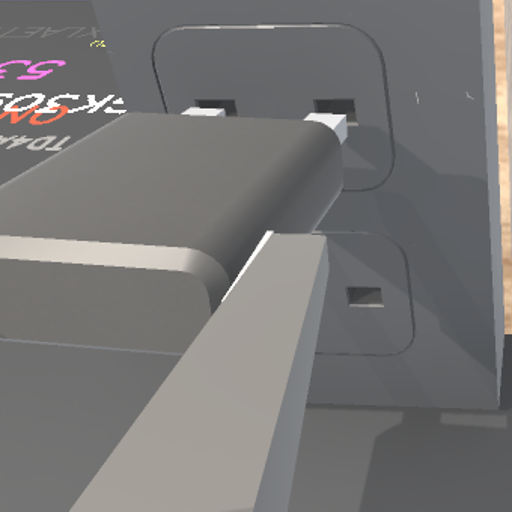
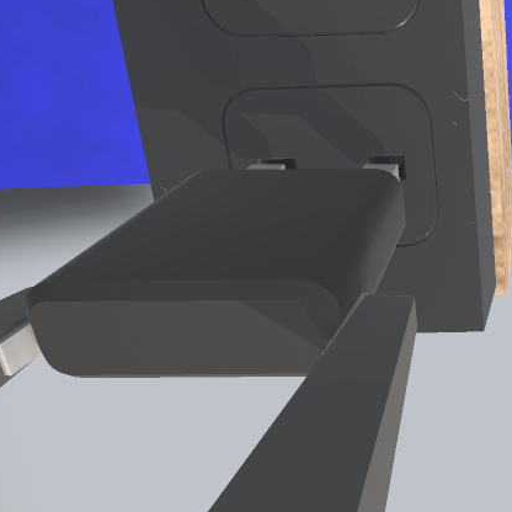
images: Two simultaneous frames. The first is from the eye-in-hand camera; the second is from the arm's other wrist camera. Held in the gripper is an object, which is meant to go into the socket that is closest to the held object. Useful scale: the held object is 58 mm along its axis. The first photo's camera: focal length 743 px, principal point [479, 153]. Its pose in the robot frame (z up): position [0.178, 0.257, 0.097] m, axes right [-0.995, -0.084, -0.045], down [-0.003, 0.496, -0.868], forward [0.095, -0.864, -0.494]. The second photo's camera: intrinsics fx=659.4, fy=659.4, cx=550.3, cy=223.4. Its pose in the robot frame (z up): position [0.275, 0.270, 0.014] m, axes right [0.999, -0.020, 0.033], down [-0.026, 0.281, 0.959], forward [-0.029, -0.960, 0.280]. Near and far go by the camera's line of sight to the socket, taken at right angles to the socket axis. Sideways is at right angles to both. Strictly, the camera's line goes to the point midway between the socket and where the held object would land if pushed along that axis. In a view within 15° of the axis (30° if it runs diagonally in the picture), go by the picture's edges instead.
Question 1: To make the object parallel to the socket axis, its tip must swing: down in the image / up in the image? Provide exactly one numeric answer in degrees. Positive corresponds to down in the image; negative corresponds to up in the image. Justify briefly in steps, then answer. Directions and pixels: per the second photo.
Tip at [327, 173]
50 mm back along its center line: [211, 304]
If it were straight, that would be at [187, 256]
The difference has a component of 54.5 px down in the image
At about 8.15 px/mm, that's 54.5 / 8.15 = 6.7 mm
Its rear end leans asin(6.7 / 50) = 8° that way, so its tip points up in the image
Answer: 8
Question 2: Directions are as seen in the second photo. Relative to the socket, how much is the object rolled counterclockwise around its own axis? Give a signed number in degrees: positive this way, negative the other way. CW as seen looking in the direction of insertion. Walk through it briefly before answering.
Across its tip, its midline runs from [254, 173] to [399, 172]
Matched to the socket, that would run from [255, 175] to [398, 170]
So it's rolled about 2° clockwise
Answer: -2
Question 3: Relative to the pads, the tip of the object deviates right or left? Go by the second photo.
left
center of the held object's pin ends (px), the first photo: [269, 120]
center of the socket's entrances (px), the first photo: [276, 112]
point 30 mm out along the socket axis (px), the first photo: [210, 205]
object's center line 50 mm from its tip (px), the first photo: [103, 266]
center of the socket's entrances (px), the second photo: [332, 169]
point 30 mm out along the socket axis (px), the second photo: [267, 207]
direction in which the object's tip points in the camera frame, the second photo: [-0.02, -0.41, 0.91]
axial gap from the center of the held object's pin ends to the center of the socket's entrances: 3.3 mm
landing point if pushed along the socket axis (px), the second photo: [332, 169]
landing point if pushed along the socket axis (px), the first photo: [275, 112]
